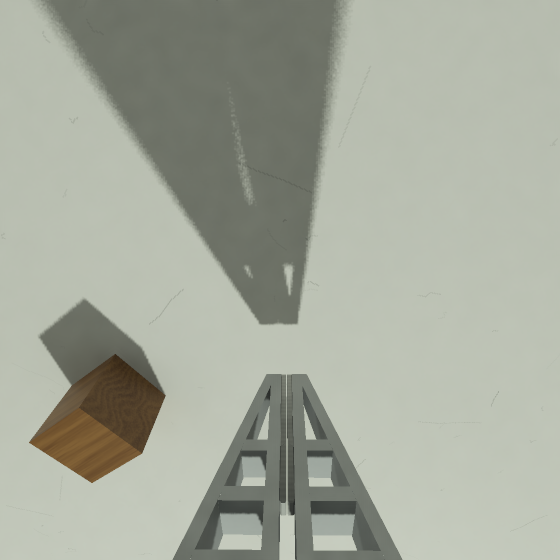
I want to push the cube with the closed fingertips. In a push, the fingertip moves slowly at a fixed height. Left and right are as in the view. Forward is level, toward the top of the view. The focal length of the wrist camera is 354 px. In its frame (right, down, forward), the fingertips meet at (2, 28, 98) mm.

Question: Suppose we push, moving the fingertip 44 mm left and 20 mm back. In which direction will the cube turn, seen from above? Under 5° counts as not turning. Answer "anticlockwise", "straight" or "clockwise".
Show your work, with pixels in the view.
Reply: The push goes from (286, 380) to (141, 429).
In the view, it goes mostly left.
The center of mass is at (103, 416). Projected to the push's height, it's at (100, 422).
The push's line passes below the center of mass.
Pushing left, below the center of mass, turns it clockwise.
Answer: clockwise

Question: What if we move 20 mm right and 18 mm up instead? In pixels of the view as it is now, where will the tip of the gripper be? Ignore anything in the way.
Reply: (371, 434)

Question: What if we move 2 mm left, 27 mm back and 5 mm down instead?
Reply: (278, 433)

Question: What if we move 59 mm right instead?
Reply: (501, 382)

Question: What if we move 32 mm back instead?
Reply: (285, 456)

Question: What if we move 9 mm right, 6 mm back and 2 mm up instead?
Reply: (319, 403)
